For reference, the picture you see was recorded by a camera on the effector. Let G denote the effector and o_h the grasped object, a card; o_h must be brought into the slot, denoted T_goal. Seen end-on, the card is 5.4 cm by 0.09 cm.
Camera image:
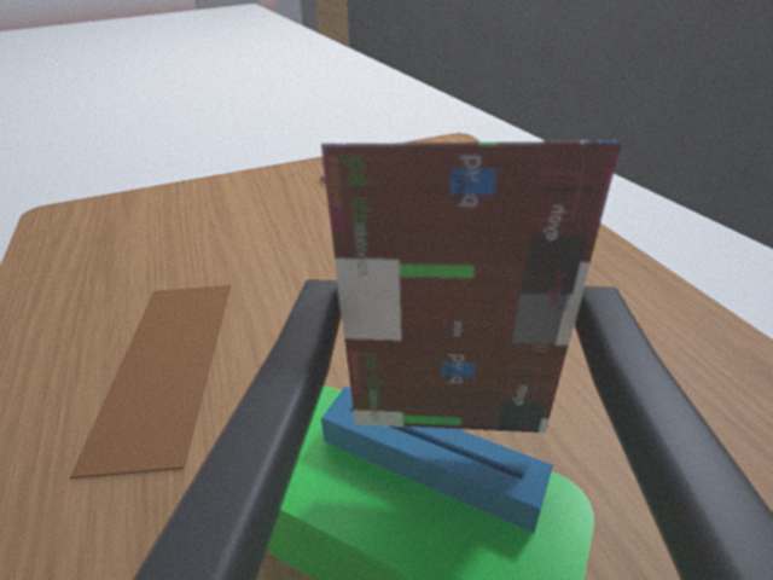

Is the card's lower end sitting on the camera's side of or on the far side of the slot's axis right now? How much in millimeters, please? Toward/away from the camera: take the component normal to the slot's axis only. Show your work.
Lower end at (448, 427), slot at (430, 439)
Gap along the axis ≈ 7.6 mm
Pushed straight in, it lands at (447, 444)
Its miss has a component of 2.9 px towards the camera
Scale that way ≈ 2.84 px/mm
Offset = 2.9 / 2.84 = 1.0 mm
Answer: Camera's side, 1.0 mm
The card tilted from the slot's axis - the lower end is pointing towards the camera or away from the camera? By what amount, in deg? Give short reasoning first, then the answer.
If it were straight, the card would be seen about 38° from end-on
It's seen about 36° from end-on
Its top leans 38 - 36 = 2° towards the camera, so its lower end points away from the camera
Answer: Away, 2°
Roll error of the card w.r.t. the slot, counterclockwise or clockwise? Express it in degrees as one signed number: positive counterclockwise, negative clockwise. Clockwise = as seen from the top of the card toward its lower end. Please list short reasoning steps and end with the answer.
Across its lower end, its midline runs from (359, 423) to (540, 432)
Matched to the slot, that would run from (369, 397) to (538, 462)
So it's rolled about 22° counterclockwise
Answer: 22
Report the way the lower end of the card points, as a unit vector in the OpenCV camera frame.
[0.05, 0.78, 0.62]
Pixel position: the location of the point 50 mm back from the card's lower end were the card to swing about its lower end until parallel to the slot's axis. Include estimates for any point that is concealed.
(458, 288)
